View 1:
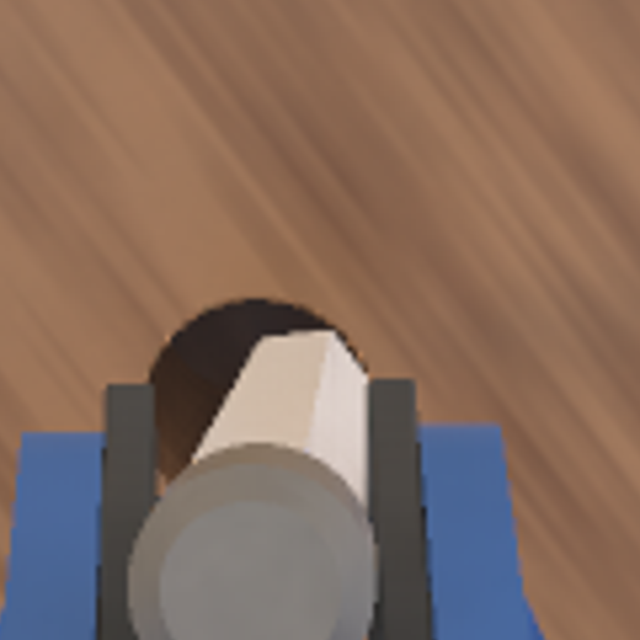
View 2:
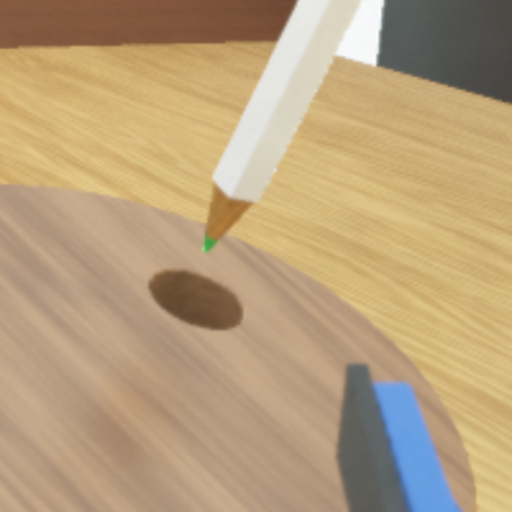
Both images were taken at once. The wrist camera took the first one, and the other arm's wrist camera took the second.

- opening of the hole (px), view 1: x=257, y=413
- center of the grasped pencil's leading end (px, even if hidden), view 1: x=307, y=380
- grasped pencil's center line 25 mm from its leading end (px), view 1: x=298, y=412
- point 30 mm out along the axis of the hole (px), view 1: x=259, y=526
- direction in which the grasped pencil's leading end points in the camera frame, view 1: [0.03, -0.10, 0.99]
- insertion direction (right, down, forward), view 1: [0.00, -0.22, 0.98]
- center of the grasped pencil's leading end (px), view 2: x=204, y=250
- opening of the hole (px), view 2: x=197, y=298
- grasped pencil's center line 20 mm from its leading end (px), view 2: x=267, y=127
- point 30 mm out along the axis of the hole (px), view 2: x=278, y=103
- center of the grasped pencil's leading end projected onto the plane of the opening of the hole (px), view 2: x=180, y=309
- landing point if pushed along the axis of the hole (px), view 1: x=304, y=351
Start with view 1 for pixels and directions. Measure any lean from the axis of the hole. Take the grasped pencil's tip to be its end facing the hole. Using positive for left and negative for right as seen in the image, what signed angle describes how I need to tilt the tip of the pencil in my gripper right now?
2°
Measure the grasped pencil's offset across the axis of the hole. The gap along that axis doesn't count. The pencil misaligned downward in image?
No
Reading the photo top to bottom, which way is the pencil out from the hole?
Toward the top
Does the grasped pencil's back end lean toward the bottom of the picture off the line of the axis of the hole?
no
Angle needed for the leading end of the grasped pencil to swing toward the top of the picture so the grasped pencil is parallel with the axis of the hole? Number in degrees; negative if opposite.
+7
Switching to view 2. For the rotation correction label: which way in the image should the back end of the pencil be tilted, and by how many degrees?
Left, 4°
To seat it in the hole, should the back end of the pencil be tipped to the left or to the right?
left
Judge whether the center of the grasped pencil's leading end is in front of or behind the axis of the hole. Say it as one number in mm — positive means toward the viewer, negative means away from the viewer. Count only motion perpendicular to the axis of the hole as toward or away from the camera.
+4.3
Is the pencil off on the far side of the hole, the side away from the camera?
No
